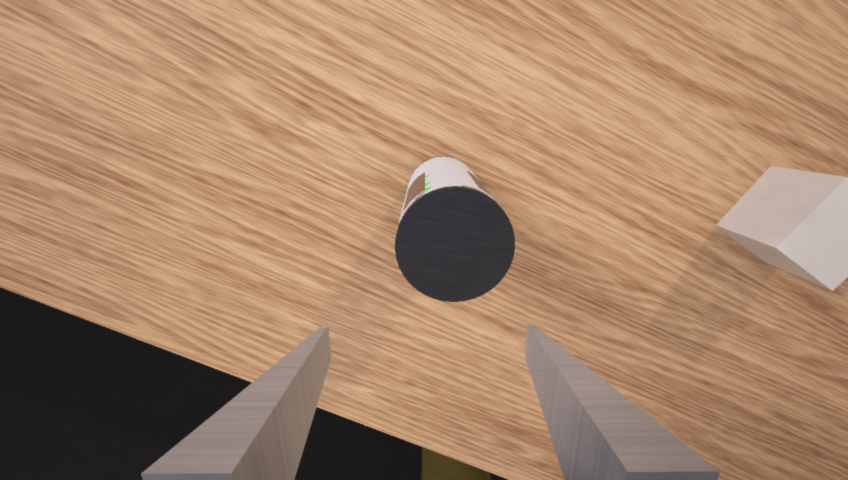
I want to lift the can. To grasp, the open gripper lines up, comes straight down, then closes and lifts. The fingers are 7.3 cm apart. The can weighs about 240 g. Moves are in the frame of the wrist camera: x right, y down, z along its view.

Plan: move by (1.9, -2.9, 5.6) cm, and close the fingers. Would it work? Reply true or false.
true

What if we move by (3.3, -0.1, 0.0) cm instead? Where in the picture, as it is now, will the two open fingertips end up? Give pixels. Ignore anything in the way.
(419, 339) and (615, 338)

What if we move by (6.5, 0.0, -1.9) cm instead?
(514, 356) and (740, 354)

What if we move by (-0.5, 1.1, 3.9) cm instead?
(339, 343) and (493, 342)

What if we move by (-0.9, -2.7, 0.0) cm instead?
(305, 268) and (500, 266)
